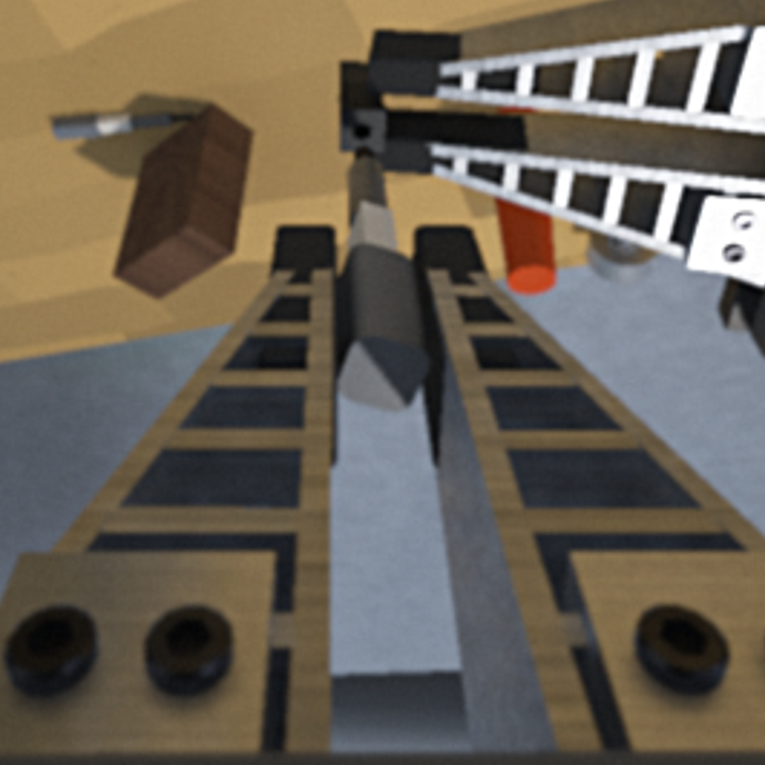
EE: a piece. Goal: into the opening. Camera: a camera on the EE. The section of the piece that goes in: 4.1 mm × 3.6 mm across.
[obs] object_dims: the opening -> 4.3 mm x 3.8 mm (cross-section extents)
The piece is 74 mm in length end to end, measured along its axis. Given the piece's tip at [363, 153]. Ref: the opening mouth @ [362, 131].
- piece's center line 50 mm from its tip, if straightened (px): [374, 323]
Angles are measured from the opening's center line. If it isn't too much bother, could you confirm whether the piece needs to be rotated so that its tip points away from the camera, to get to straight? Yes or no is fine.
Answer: No
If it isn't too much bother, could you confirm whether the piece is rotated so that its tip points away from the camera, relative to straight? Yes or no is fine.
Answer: Yes
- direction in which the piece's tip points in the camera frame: [-0.01, -0.41, 0.91]
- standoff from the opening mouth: 6.5 mm
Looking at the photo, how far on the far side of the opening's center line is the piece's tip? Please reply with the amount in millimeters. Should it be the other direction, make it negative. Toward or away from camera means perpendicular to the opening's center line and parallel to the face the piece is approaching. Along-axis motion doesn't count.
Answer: +1.3
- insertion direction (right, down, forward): [-0.01, -0.56, 0.83]
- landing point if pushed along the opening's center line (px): [362, 137]
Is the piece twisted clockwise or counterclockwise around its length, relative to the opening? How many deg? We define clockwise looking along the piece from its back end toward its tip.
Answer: Unclear from this view: somewhere between 43.0° clockwise and 5.0° clockwise. A closer look or another angle would help.
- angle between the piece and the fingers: 0.0°
